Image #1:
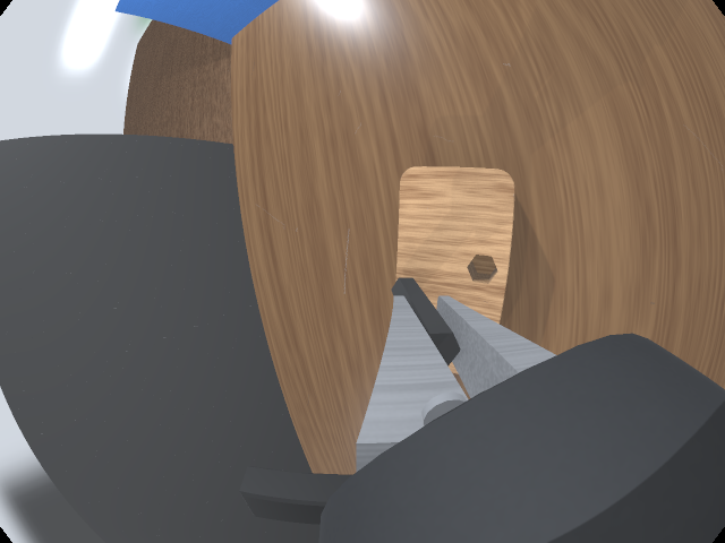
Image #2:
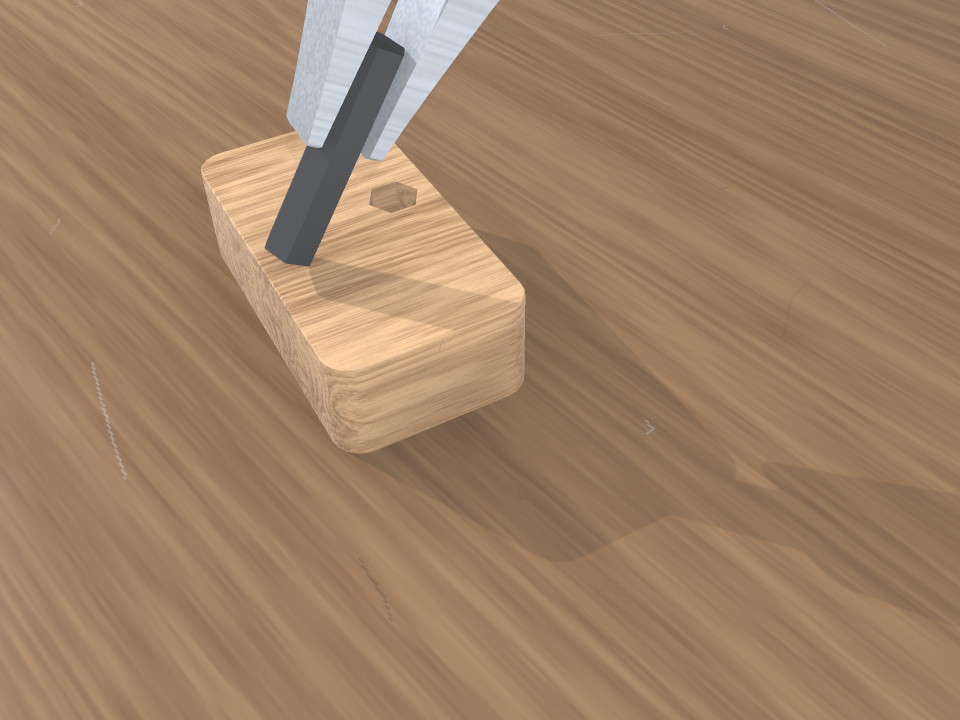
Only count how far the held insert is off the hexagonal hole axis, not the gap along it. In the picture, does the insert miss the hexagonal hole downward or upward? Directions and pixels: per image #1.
It misses downward in the picture.
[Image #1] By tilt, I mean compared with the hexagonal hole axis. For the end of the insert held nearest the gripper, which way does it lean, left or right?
right
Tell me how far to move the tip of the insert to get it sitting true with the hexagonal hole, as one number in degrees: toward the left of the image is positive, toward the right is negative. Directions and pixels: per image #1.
-30°
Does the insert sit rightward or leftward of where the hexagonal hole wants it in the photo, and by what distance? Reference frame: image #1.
Leftward, 37.5 mm
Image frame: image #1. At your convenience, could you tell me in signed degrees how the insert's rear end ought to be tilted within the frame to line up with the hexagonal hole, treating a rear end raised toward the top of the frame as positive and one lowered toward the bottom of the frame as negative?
+2°
